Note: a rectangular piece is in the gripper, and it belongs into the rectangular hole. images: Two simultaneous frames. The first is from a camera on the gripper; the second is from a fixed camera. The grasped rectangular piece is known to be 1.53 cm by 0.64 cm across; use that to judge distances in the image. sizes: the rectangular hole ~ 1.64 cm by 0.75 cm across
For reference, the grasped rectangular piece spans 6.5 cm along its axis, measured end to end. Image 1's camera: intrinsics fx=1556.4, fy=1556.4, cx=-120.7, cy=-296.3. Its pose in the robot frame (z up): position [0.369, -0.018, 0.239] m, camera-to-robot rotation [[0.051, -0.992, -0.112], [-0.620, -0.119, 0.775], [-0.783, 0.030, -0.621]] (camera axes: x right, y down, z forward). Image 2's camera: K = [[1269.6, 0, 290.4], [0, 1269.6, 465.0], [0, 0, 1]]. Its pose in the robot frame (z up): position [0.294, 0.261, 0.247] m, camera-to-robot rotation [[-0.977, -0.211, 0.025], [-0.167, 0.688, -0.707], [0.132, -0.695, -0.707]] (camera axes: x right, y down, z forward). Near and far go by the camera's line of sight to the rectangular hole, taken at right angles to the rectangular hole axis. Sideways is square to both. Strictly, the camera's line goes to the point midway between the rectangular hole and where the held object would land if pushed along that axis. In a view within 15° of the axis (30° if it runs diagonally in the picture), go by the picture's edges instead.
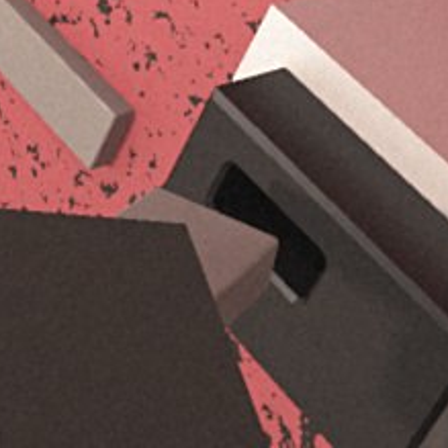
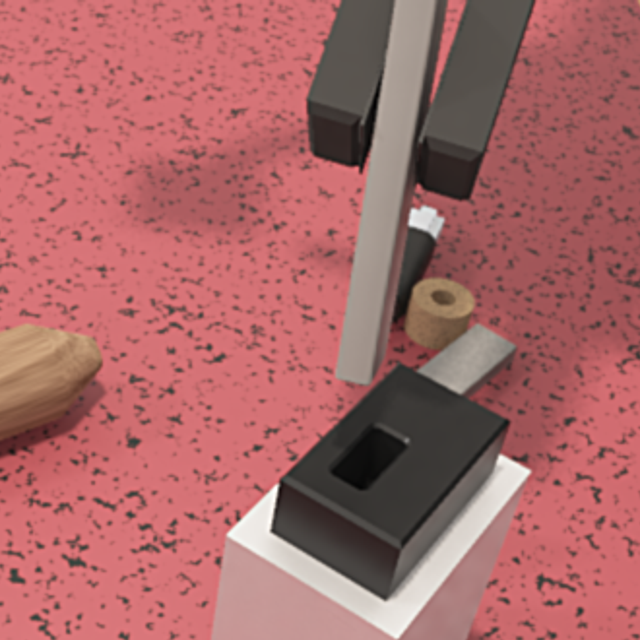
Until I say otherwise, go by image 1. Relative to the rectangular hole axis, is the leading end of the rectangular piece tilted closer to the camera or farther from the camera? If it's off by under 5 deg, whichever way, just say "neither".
Farther

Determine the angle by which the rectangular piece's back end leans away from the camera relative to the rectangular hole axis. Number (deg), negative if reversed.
-16

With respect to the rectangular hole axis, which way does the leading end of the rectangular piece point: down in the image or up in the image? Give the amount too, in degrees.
Up, 9 deg

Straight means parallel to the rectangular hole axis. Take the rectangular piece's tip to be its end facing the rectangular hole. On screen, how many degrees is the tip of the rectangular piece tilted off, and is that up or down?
9°, up

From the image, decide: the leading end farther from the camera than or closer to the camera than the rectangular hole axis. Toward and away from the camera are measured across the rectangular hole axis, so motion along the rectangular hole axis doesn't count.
Closer

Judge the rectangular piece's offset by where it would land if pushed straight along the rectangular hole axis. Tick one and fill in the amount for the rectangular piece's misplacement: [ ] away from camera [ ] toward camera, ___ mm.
Toward camera, 6.7 mm

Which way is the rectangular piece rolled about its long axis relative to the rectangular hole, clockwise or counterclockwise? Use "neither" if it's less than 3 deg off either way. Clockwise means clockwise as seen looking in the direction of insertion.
Counterclockwise

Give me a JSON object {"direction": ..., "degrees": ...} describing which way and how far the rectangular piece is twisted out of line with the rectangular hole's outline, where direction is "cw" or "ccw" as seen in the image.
{"direction": "ccw", "degrees": 17}

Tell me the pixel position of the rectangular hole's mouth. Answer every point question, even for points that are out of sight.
x=263, y=231

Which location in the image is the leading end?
x=210, y=236

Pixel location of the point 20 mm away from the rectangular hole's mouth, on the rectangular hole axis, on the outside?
x=153, y=273

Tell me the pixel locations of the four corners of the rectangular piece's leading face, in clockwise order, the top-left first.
x=154, y=184, x=280, y=238, x=267, y=291, x=143, y=235

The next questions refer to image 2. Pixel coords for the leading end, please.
x=360, y=368

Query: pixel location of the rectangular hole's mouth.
x=370, y=455

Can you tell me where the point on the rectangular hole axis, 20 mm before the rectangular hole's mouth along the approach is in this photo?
x=390, y=374

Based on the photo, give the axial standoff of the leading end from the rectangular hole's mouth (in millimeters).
16.1 mm

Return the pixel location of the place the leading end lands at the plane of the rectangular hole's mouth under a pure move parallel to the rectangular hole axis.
x=345, y=433

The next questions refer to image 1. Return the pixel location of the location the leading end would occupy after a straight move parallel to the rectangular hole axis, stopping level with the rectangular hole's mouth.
x=297, y=204

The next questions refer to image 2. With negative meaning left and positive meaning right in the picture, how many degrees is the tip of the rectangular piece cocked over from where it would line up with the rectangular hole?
3°

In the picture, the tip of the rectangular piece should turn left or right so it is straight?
left

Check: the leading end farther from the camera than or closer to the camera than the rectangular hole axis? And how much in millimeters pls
Farther, 4.3 mm

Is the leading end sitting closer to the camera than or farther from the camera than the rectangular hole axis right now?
Farther
